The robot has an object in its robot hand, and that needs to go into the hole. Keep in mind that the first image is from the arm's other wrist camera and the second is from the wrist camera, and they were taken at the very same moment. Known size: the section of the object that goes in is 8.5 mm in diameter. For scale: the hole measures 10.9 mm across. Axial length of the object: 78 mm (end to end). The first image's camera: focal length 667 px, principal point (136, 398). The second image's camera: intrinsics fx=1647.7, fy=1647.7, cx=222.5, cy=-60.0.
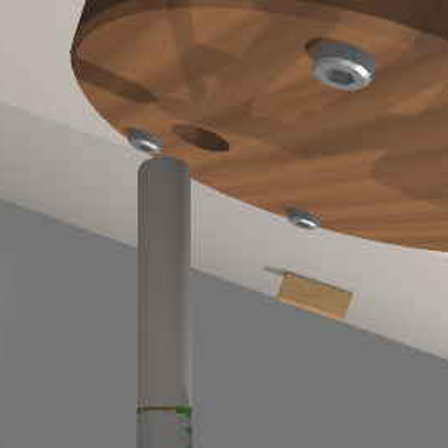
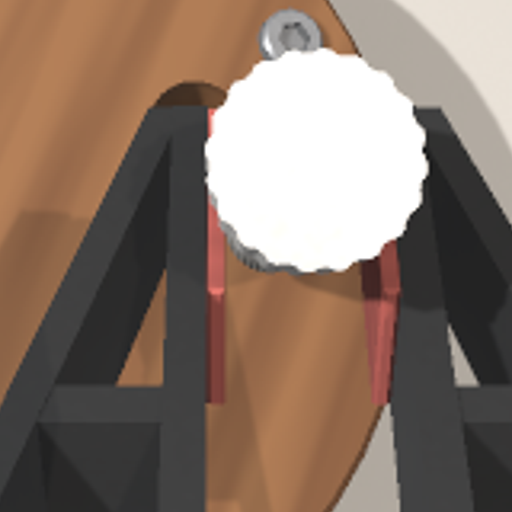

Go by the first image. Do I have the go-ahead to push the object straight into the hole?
No. Swing the object's back end 19° left and 10° away from the camera, pivoting on its leading end. Move the object 4.3 mm right and 10.9 mm away from the camera. Then guide it straight in.
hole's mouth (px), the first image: (200, 138)
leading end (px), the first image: (163, 166)
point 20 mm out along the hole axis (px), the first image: (162, 247)
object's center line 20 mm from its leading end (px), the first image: (164, 289)
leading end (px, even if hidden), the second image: (270, 227)
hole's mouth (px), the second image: (198, 133)
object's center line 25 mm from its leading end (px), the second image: (279, 214)
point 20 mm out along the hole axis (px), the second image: (268, 80)
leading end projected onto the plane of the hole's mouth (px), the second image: (236, 245)
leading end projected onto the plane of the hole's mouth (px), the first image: (183, 109)

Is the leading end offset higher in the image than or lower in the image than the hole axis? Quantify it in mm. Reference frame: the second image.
lower, 11.0 mm

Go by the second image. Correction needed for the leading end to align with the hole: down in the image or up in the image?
up
